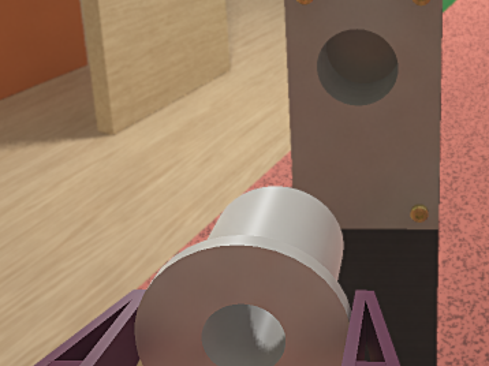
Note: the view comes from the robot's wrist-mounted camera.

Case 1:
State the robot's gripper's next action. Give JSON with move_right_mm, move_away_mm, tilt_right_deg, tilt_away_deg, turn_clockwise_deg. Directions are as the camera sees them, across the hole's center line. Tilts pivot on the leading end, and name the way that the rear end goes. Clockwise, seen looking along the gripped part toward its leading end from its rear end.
{"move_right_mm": 3.7, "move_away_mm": -8.3, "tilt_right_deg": 0, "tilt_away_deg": 0, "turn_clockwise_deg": 0}

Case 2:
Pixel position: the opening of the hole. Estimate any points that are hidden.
(357,67)

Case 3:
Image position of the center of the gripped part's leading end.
(278,244)

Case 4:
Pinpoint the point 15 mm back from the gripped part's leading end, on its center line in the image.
(253,314)

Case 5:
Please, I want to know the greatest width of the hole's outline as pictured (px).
82 px

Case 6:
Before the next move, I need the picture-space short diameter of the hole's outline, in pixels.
76 px

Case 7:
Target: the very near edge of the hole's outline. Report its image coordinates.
(370,31)

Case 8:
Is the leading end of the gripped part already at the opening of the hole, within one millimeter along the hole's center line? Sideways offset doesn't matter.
No

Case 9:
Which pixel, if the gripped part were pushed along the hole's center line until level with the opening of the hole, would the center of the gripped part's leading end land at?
(335,91)

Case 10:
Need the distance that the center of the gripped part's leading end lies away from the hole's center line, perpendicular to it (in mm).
9 mm
